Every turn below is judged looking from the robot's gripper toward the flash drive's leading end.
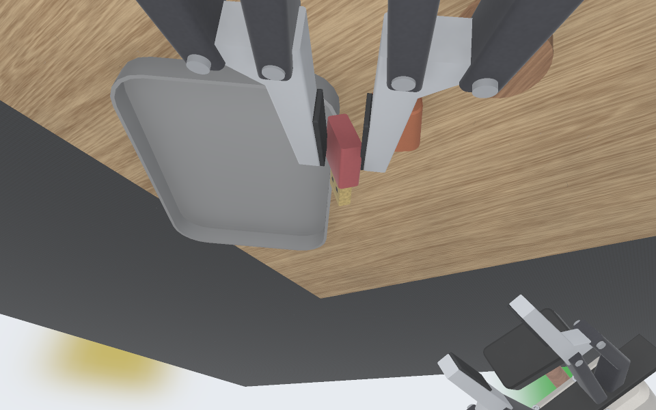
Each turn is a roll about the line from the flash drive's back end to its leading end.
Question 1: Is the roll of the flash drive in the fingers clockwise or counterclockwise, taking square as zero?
counterclockwise
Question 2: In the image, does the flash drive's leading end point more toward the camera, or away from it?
away
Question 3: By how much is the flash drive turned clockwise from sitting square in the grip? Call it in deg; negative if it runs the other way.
-23
